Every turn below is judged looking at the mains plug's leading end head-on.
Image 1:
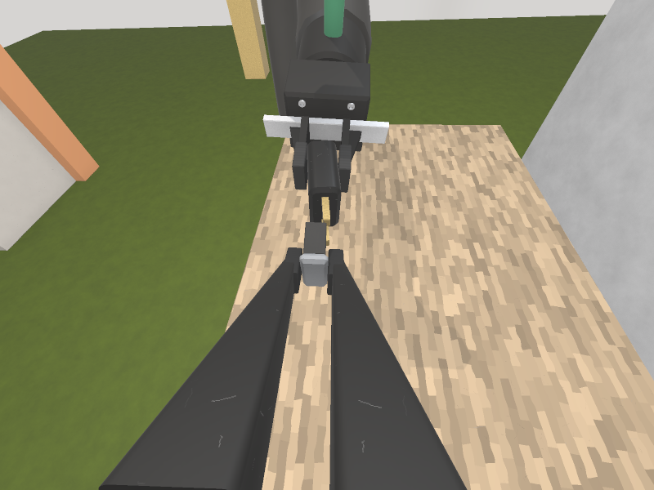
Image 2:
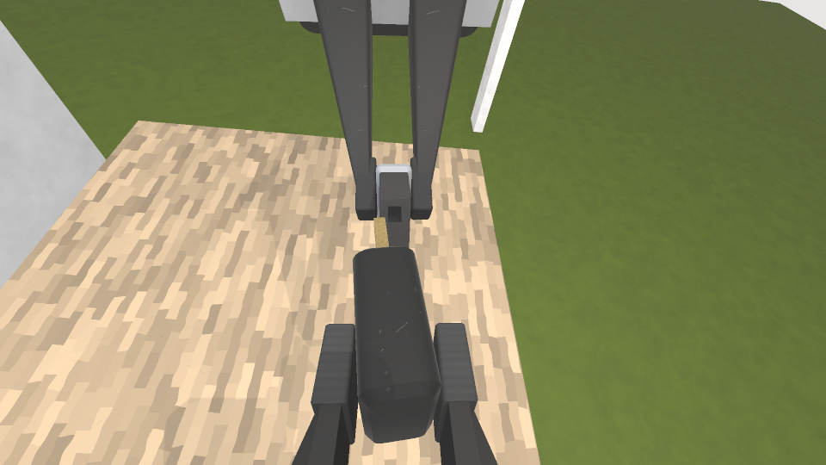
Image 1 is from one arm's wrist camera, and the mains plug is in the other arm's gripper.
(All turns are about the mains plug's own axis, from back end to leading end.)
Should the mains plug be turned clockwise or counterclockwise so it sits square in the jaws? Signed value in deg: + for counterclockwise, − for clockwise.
0
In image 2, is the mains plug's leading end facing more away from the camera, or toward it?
Away
